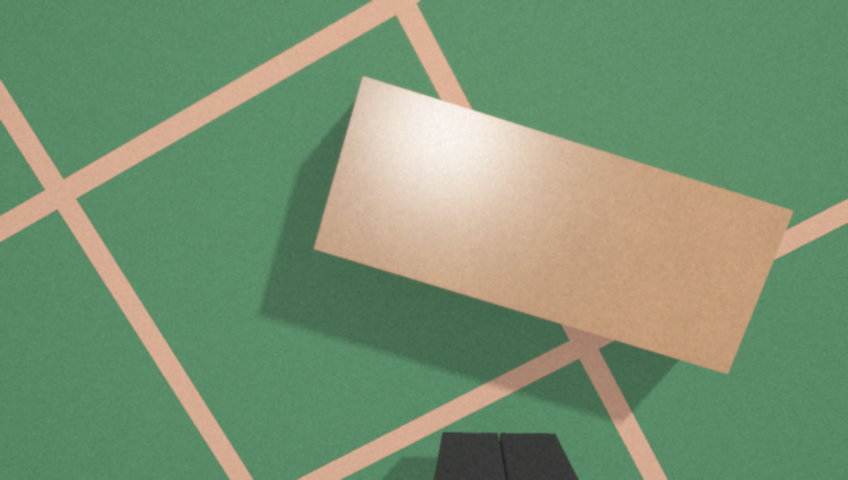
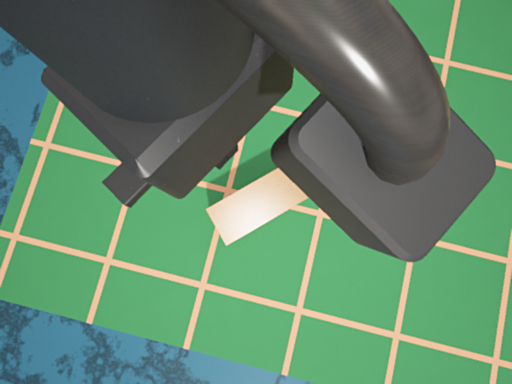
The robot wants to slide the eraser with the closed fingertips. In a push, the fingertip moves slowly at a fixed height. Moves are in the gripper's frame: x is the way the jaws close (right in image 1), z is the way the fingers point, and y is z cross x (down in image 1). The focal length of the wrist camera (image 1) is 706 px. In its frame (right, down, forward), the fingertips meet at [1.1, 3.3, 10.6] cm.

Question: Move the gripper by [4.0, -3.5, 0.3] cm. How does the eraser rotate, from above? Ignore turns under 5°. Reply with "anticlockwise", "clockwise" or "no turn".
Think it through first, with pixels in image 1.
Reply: The push goes from [498, 459] to [791, 230].
In image 1, it goes mostly right.
The center of mass is at [544, 222].
The push's line passes below the center of mass.
Pushing right, below the center of mass, turns it counterclockwise.
Answer: anticlockwise

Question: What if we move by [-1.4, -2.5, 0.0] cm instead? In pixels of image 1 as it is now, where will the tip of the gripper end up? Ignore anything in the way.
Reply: [403, 299]

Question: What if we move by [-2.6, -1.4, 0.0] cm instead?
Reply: [323, 371]
